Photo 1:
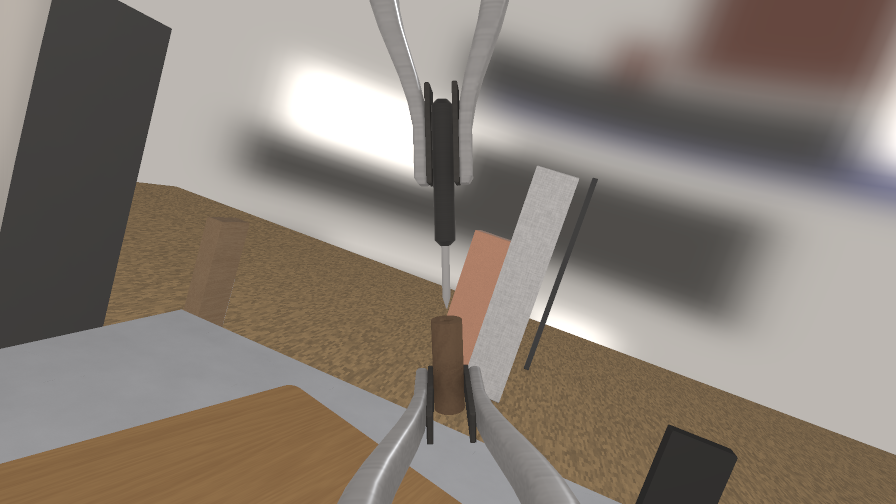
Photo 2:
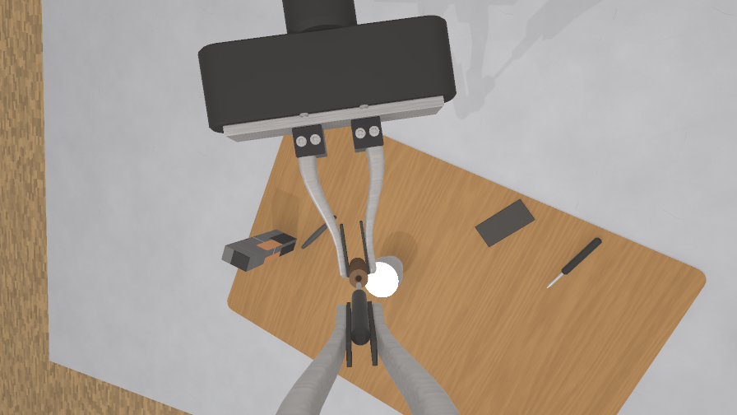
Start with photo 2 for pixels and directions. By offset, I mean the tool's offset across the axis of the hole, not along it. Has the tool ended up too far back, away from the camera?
Yes
